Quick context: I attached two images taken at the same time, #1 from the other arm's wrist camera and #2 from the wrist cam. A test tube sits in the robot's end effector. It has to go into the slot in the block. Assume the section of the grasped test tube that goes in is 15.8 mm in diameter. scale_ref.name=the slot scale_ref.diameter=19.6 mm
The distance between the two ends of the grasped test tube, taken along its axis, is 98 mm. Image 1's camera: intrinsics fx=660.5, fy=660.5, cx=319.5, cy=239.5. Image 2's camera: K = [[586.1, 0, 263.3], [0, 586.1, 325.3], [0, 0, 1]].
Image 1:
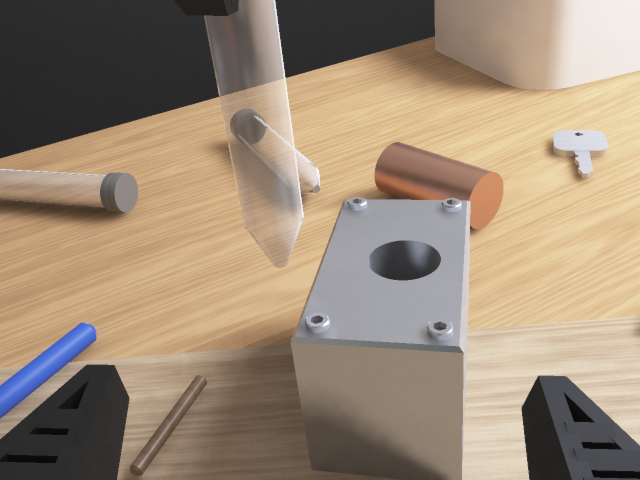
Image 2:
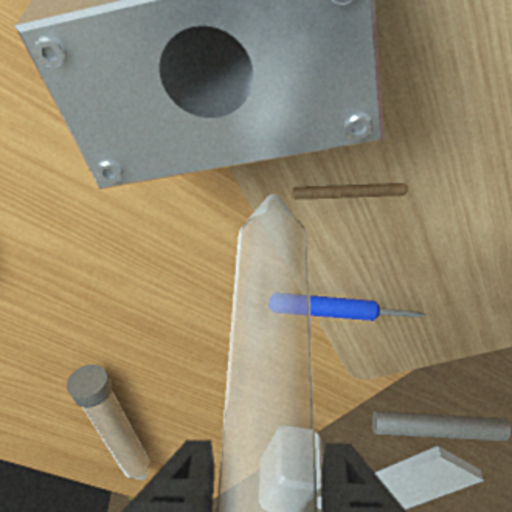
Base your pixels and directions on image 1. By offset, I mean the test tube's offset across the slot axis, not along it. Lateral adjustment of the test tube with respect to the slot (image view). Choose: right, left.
Right
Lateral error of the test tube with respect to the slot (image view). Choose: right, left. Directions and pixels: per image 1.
Left
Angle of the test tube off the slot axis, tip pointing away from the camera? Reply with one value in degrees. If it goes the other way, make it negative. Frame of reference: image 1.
0.0
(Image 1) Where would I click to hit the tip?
(280, 263)
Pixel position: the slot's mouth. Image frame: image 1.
(404, 259)
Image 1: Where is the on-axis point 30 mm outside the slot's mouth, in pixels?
(399, 158)
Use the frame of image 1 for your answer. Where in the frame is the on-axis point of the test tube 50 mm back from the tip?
(251, 84)
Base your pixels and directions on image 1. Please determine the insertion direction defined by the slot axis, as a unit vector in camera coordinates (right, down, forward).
[0.10, 0.85, 0.52]
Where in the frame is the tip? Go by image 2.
(273, 200)
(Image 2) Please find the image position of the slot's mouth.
(206, 74)
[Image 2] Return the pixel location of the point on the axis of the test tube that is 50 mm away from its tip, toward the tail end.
(270, 367)
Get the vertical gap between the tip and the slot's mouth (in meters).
0.0024 m
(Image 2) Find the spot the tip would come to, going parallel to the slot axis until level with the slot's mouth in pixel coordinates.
(274, 194)
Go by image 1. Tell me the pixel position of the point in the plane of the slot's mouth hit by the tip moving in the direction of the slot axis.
(281, 271)
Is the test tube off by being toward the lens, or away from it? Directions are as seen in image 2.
Away from the lens, 28.4 mm.
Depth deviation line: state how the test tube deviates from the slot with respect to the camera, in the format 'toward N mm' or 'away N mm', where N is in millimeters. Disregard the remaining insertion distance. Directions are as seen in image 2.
away 28.4 mm
